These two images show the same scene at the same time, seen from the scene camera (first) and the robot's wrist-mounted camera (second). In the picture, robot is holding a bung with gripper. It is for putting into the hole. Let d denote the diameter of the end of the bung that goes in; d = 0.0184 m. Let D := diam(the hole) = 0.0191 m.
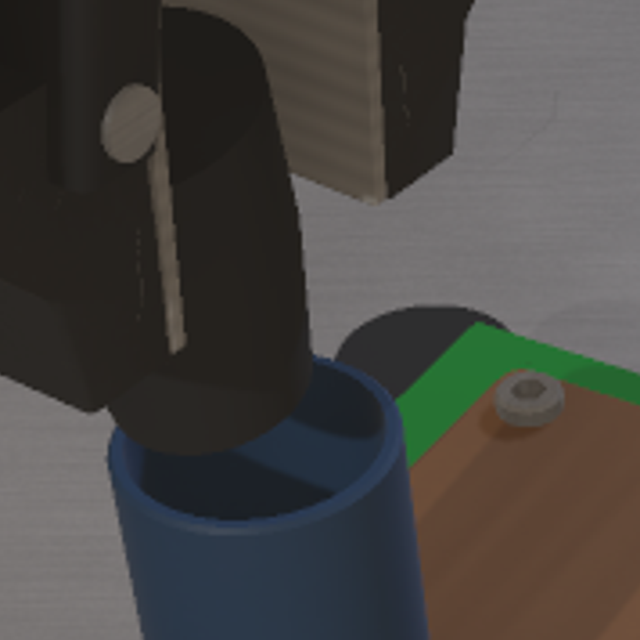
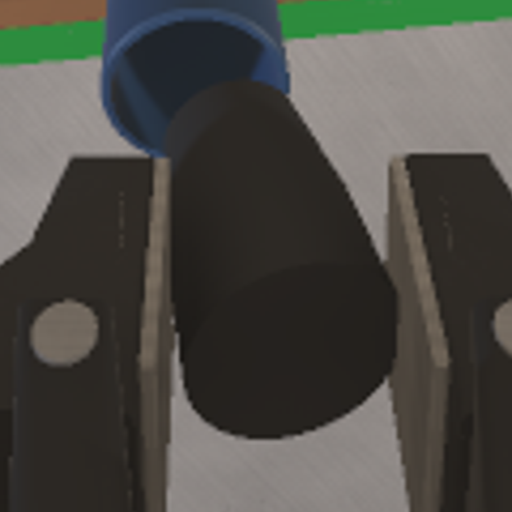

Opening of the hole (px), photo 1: (254, 436)
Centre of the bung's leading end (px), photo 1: (210, 379)
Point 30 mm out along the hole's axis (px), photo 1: (195, 72)
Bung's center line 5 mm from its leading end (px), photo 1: (193, 327)
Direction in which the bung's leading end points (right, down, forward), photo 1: [0.12, 0.62, 0.78]
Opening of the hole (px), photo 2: (195, 90)
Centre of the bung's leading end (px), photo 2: (231, 136)
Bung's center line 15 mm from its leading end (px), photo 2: (268, 256)
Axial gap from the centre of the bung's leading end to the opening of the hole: 7.4 mm
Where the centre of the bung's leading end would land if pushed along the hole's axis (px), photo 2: (227, 87)
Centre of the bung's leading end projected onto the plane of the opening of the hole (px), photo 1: (225, 464)

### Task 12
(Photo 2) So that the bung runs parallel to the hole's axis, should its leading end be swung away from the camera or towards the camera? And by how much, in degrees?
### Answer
Away, 0.6°

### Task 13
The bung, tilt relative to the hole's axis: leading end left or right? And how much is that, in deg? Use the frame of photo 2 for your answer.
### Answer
Left, 9.1°

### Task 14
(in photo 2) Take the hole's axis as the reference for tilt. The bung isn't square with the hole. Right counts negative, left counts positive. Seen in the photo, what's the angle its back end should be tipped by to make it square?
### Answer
9.1°

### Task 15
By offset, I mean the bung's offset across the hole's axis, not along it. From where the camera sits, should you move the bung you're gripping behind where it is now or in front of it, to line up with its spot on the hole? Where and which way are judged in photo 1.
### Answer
Behind

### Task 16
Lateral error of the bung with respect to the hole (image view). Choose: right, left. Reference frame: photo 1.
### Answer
Left

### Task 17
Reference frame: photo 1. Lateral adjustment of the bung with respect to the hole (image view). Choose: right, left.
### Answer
Right
